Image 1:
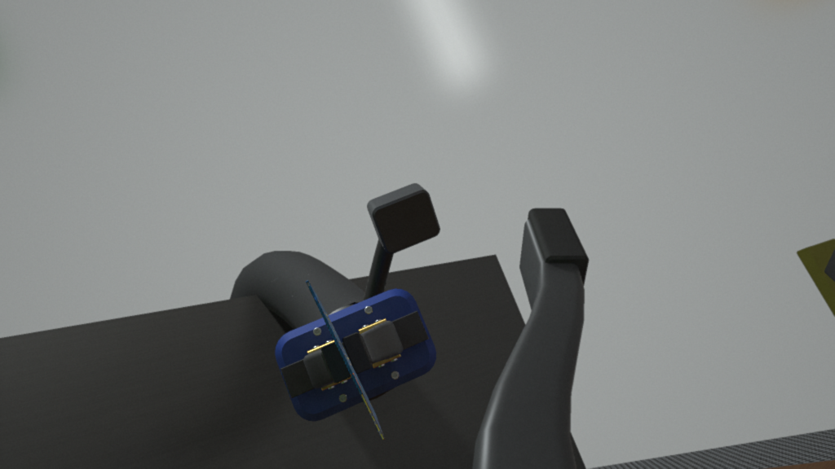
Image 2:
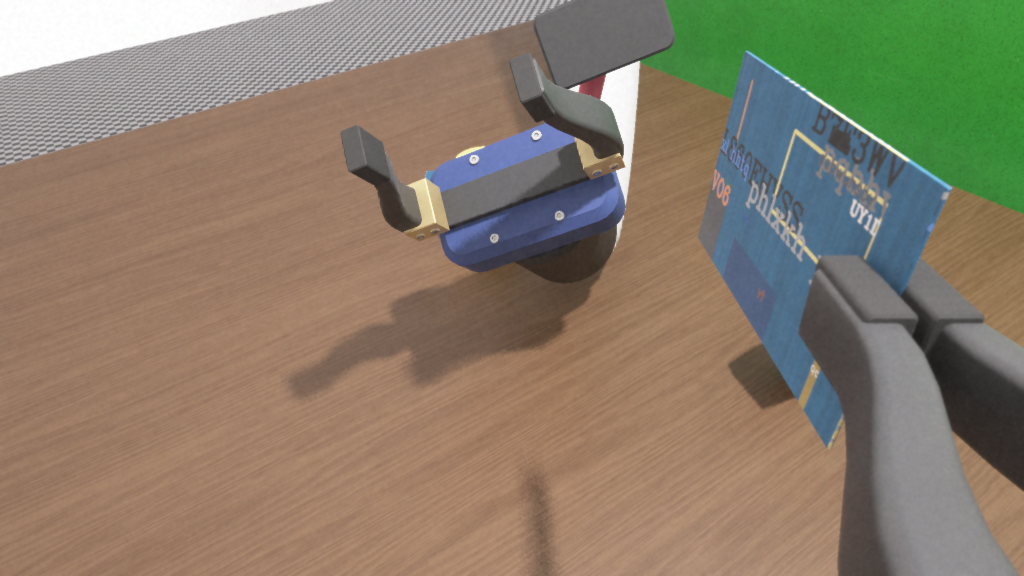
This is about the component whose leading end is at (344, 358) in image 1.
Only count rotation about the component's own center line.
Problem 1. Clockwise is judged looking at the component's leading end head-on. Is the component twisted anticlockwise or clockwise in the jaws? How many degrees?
Anticlockwise, 4°
